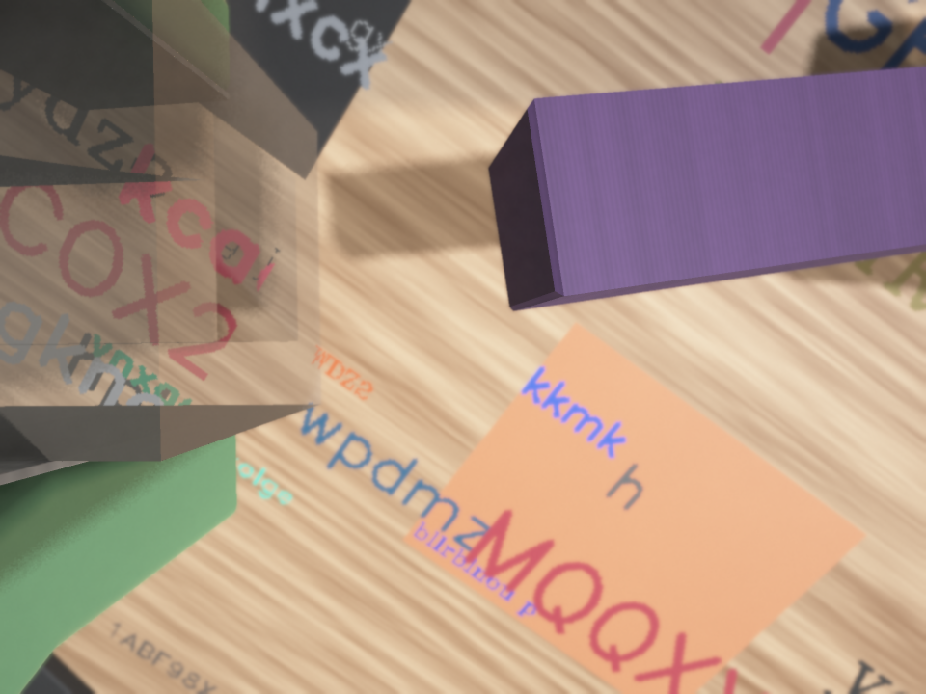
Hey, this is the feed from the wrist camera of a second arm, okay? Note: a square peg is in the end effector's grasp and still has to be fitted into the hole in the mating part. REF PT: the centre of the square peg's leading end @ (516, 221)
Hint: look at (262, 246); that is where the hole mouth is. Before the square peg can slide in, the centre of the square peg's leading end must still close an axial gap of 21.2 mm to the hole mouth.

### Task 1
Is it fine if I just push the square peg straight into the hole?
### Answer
No. Swing the square peg's rear end 5.1° toward the bottom of the picture and 15.2° to the near side, pivoting on its leading end. Shift the square peg 2 mm toward the bottom of the picture and 2 mm to the near side. Then push it straight in.
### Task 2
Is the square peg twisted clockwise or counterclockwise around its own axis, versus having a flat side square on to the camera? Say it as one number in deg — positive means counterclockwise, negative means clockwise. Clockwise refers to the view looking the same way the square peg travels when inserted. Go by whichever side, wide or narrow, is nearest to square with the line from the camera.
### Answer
-11.3
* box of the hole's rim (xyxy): [213, 112, 298, 341]
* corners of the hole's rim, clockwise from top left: (213, 112), (295, 177), (298, 341), (217, 341)
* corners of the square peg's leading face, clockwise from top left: (527, 108), (554, 291), (509, 307), (487, 167)
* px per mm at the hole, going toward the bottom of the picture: 12.2
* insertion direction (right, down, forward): [-1.00, 0.01, 0.07]
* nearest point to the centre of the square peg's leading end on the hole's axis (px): (517, 239)
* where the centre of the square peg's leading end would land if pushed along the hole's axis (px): (271, 227)
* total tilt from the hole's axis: 16.0°
